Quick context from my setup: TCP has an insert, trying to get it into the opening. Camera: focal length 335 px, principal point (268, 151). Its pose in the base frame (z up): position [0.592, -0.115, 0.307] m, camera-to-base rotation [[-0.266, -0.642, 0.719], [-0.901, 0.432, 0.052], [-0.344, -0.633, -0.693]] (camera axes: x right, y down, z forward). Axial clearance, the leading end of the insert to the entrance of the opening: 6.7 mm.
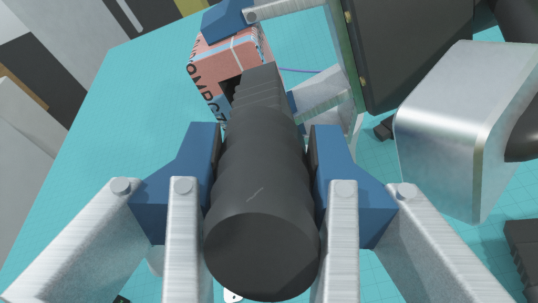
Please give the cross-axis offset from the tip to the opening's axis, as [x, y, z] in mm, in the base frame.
[2.8, 13.2, -4.8]

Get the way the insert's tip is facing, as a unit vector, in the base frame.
[0.95, -0.20, -0.23]

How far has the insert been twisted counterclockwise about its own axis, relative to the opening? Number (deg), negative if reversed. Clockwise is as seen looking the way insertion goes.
-3

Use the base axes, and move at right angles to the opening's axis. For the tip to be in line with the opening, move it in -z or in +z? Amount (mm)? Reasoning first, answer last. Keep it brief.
Move right ≈ -10.5 mm, along [-0.25, -0.88, -0.39]
Move away from the camera ≈ 9.8 mm, along [0.01, 0.40, -0.91]
z: -10.5 × -0.39 + 9.8 × -0.91 = -4.8 mm
Final answer: -z, 4.8 mm

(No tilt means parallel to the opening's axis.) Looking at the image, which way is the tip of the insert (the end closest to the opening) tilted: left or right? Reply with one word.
right

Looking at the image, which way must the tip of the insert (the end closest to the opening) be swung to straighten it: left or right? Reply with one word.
left

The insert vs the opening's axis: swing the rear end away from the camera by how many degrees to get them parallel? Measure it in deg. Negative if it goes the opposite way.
8

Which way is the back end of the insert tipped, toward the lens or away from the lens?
Toward the lens

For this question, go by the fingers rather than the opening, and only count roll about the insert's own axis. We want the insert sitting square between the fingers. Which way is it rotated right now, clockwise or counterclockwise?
Right now it's rotated counterclockwise, by 19°.

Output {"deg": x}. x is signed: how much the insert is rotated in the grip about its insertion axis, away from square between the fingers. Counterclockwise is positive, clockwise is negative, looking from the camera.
{"deg": 19}

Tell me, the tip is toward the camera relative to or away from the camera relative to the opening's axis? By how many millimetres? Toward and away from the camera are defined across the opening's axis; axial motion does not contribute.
Toward, 9.8 mm

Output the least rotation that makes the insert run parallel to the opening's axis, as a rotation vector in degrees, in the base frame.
[-2, -8, -2]

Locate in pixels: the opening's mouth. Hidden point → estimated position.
(244, 97)

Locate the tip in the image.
(266, 88)

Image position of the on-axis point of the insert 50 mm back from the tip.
(265, 146)

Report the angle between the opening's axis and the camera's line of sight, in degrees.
33 degrees

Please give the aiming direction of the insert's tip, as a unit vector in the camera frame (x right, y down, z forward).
[0.01, -0.55, 0.84]

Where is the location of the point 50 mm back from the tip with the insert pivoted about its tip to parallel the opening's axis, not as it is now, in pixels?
(268, 162)

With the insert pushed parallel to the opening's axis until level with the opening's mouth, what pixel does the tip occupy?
(266, 81)

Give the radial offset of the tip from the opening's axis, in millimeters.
14.4 mm
